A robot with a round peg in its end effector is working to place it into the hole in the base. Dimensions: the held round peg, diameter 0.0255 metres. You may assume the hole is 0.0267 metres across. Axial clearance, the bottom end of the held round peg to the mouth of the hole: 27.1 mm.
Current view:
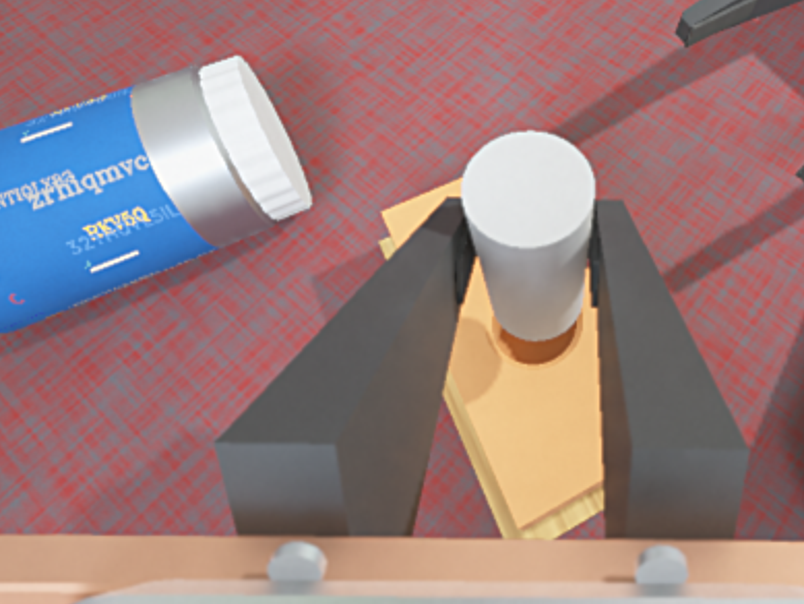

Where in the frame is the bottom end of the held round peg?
(537, 295)
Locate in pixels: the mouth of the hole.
(534, 320)
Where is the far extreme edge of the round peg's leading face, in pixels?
(533, 252)
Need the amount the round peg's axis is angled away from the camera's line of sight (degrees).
20°
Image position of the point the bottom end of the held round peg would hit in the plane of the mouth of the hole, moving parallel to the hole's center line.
(539, 325)
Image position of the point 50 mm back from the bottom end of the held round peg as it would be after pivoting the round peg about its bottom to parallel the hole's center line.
(530, 211)
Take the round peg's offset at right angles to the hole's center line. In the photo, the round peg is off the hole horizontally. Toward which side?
The right side
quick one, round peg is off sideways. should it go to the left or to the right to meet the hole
to the left
